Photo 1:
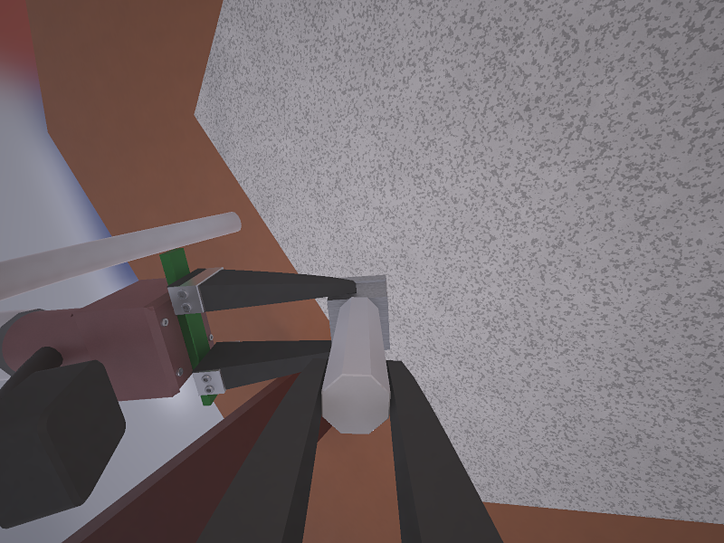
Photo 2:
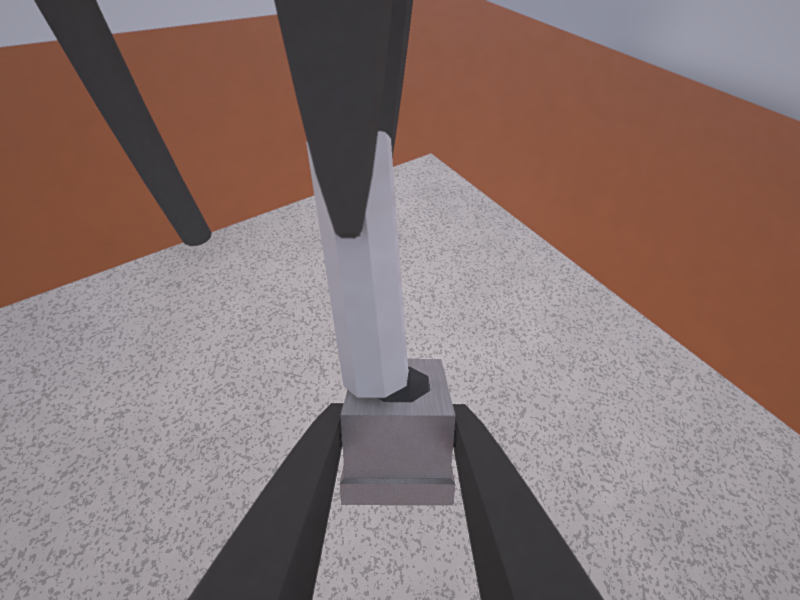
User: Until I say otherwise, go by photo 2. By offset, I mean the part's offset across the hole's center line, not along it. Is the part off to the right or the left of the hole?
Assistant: It's off to the left.
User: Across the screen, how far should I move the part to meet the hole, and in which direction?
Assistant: 8 mm to the right
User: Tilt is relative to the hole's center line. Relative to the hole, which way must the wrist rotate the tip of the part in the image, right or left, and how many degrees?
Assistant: Left, 5 degrees
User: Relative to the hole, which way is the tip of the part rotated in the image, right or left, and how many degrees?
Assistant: Right, 5 degrees
